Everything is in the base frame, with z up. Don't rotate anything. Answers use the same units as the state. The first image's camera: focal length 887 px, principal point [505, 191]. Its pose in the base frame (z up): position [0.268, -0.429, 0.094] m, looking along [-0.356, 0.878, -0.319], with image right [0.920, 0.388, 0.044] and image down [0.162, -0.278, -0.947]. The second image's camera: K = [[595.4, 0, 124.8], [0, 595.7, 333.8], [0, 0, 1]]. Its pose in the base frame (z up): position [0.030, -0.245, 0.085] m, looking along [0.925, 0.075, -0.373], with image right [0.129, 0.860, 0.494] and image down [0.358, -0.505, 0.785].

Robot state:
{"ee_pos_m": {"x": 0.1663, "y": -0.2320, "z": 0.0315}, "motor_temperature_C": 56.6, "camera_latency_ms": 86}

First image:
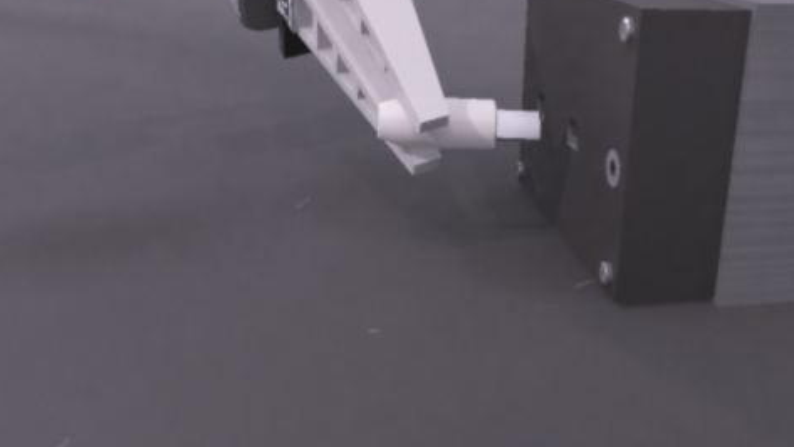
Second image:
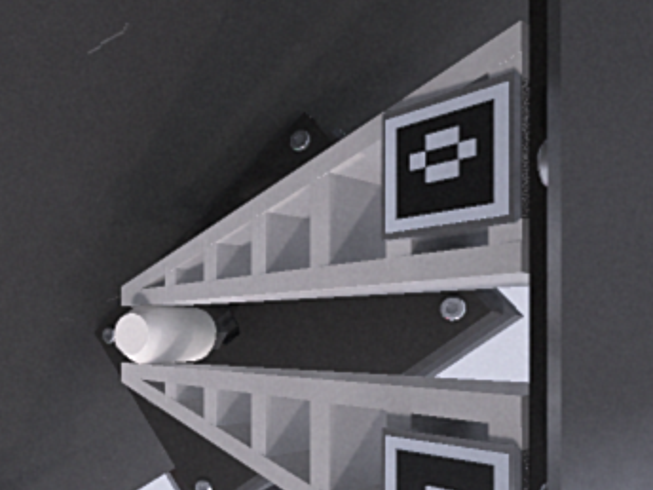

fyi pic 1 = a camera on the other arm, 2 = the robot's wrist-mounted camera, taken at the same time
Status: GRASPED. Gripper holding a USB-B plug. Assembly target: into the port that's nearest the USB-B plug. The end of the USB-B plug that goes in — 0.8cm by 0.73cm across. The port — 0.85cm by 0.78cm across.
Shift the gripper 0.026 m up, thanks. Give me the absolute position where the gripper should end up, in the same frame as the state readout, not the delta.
{"x": 0.1663, "y": -0.2320, "z": 0.0575}
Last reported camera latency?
86 ms
